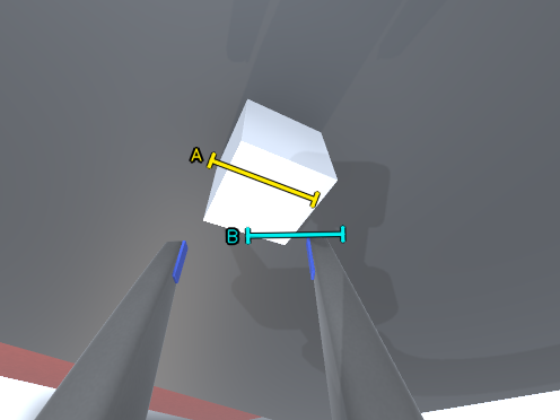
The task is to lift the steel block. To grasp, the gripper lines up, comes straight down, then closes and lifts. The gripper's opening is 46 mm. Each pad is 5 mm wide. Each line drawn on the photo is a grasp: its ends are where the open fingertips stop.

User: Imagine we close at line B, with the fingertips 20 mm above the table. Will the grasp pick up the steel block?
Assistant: No
